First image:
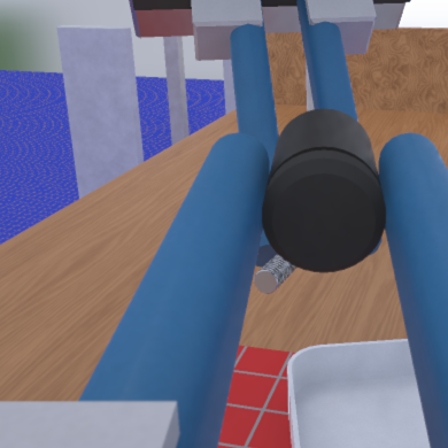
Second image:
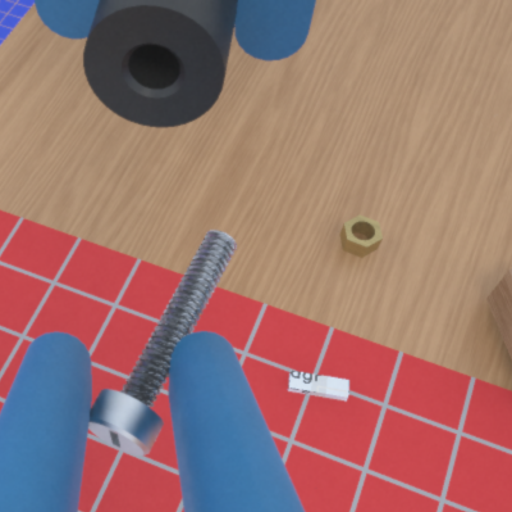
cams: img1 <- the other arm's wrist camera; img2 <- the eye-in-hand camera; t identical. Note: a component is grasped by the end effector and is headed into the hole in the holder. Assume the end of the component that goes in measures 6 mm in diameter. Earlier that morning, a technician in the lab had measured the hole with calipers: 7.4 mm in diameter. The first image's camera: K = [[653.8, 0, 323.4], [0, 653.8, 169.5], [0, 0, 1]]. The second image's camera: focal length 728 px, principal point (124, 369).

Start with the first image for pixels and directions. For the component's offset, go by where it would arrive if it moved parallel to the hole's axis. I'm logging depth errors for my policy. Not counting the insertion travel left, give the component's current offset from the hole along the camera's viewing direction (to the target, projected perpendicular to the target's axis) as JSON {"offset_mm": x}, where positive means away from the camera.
{"offset_mm": 32.2}
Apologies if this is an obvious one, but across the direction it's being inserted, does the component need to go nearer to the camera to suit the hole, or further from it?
nearer
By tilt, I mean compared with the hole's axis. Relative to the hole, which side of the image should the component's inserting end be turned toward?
Right
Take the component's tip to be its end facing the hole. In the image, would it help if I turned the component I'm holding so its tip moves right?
Yes
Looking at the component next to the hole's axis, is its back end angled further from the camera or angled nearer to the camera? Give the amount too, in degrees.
further, 5°
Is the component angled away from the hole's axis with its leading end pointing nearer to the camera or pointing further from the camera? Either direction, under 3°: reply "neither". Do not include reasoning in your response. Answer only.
nearer
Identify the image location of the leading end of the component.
(265, 282)
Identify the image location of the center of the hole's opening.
(323, 156)
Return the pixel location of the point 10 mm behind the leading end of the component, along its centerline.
(281, 266)
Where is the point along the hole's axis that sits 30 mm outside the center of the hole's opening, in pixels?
(323, 117)
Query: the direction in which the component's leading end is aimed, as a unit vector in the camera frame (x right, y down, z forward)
[-0.29, 0.20, -0.94]
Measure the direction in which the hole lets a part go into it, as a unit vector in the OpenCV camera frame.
[0.00, 0.34, -0.94]
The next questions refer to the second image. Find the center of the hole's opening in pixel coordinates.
(153, 71)
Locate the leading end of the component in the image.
(221, 240)
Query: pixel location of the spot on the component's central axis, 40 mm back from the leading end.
(115, 439)
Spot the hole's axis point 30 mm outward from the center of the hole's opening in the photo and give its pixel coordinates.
(111, 238)
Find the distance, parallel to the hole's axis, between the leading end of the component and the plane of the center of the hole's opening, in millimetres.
2.7 mm
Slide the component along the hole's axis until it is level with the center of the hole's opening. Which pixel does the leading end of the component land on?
(223, 228)
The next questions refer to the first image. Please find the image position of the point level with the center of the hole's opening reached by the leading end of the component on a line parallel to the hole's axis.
(264, 288)
